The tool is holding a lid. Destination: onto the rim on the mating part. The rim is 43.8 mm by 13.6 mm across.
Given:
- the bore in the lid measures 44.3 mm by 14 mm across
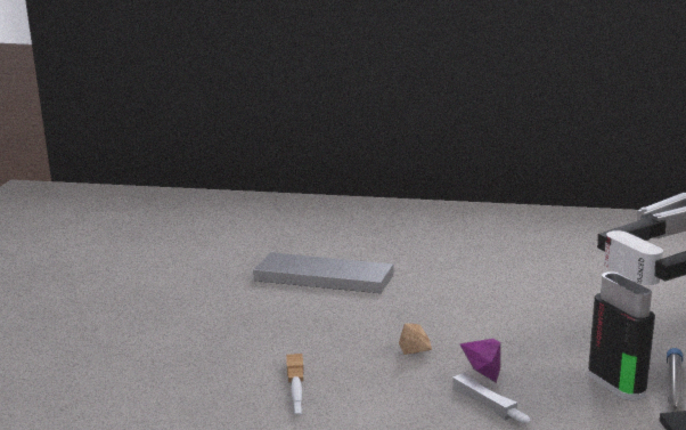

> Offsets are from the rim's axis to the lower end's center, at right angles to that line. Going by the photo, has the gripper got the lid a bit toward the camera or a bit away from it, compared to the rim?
A bit toward the camera, 8.1 mm.
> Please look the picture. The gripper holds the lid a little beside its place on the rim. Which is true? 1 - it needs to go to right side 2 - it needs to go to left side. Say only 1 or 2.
2
